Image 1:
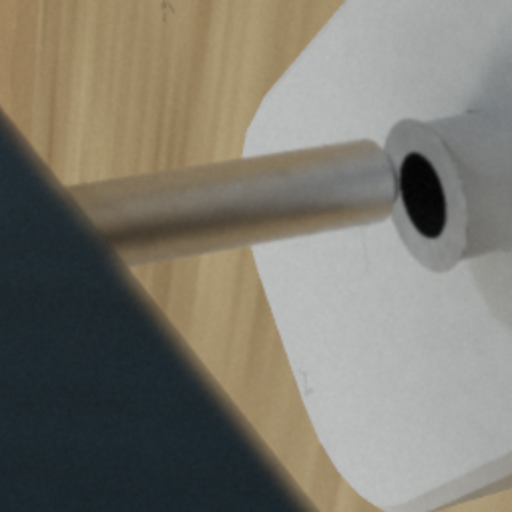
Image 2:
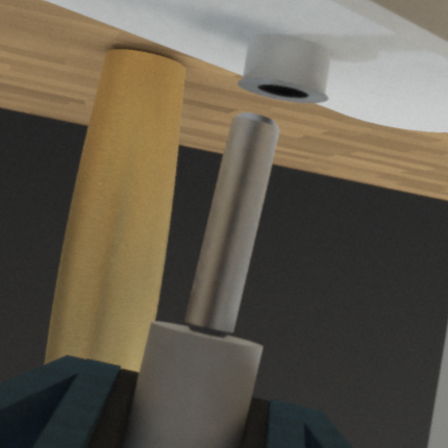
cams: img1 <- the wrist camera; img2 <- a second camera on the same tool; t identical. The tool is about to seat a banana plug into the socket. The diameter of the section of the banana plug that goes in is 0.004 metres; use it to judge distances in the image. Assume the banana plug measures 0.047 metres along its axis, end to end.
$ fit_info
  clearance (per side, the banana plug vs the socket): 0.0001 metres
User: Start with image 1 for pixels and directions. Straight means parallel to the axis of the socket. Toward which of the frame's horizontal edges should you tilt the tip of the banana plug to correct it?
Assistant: Toward the top edge
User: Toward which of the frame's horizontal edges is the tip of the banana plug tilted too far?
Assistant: Toward the bottom edge
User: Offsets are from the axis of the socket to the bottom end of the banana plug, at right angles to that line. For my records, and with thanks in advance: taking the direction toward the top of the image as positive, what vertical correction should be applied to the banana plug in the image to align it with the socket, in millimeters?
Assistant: -1.2 mm
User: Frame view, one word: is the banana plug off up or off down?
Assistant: up
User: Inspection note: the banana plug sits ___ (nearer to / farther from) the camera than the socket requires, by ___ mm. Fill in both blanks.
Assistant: Nearer to, 1.3 mm
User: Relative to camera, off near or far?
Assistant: Near
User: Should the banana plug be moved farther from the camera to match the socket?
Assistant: Yes
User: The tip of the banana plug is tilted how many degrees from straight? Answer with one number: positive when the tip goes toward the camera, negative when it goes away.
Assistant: -2°
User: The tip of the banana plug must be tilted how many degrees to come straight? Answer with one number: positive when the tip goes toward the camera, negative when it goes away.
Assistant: +2°
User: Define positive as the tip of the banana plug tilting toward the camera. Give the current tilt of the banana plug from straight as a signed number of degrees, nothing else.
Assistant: -2
